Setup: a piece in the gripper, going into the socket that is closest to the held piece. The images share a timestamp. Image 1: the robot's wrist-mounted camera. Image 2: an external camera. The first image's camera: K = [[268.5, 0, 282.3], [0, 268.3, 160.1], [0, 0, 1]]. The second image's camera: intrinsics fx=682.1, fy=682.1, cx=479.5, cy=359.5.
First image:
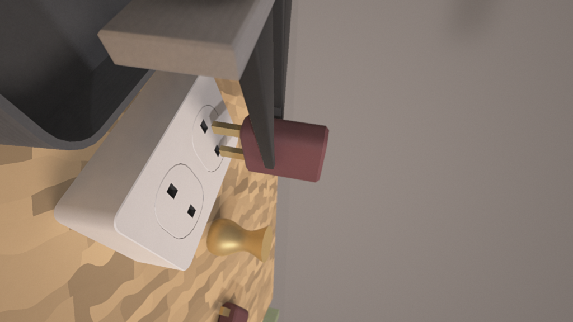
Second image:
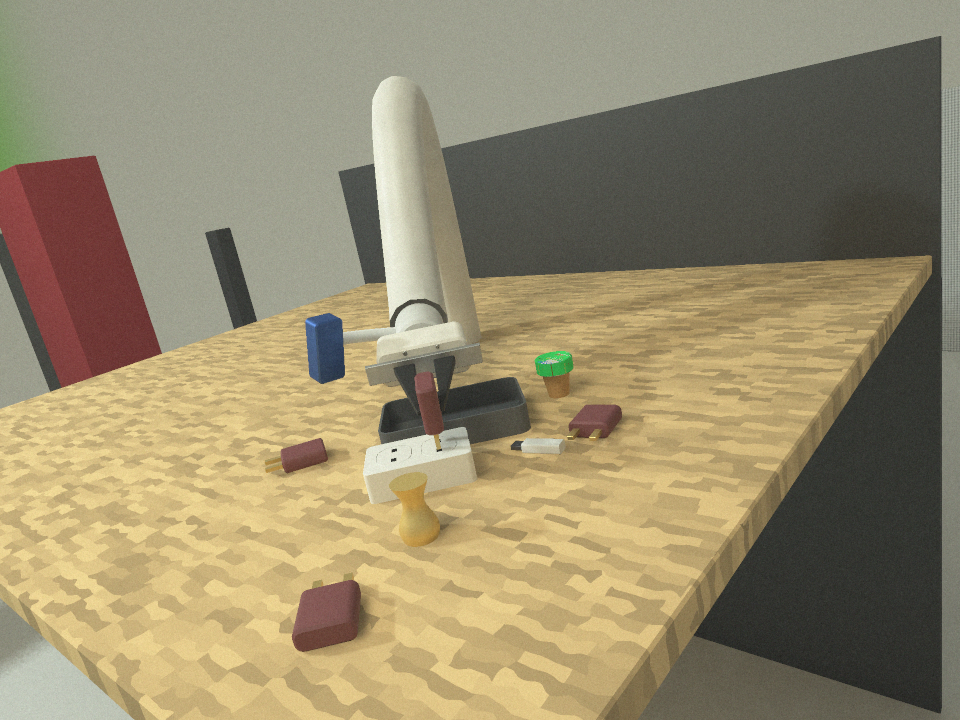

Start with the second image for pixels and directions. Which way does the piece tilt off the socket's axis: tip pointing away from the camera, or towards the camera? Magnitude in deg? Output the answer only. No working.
8.6° away
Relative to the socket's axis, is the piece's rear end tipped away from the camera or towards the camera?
towards
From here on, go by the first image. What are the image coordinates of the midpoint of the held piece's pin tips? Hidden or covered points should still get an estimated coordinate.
(216, 139)
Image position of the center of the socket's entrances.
(211, 139)
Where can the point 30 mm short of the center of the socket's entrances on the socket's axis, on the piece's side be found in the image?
(258, 142)
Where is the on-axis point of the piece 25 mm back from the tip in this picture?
(257, 146)
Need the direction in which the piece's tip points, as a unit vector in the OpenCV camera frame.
[-0.98, -0.16, 0.11]
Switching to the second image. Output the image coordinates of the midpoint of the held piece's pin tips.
(437, 441)
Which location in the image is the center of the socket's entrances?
(438, 445)
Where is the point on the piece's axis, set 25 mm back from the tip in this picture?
(432, 418)
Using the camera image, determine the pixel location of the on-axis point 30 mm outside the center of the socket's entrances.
(431, 415)
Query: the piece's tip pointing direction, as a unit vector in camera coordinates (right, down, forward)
[0.17, 0.89, 0.42]
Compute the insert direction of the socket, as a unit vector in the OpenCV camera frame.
[0.19, 0.94, 0.28]
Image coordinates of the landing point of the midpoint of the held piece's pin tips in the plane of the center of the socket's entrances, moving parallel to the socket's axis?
(438, 445)
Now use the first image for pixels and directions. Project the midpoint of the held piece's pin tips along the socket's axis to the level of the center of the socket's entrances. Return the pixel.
(211, 139)
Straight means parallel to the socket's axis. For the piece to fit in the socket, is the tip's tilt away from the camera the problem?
No
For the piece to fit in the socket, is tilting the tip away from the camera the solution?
Yes
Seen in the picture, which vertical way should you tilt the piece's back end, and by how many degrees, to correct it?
Up, 5.1°
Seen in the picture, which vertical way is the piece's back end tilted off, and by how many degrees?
Down, 5.1°
